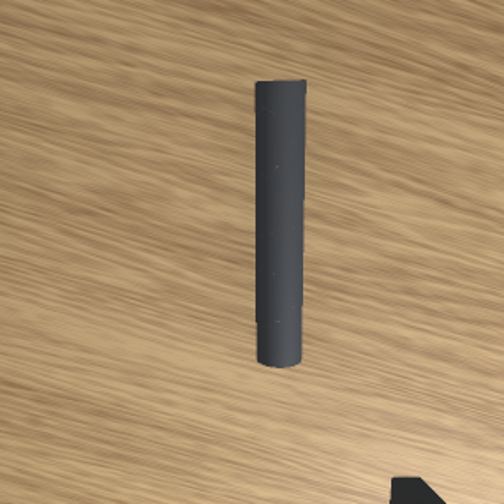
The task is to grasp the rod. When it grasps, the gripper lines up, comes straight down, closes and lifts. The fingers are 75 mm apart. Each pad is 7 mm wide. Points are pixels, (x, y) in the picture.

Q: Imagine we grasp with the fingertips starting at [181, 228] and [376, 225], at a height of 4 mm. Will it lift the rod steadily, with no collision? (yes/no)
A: yes
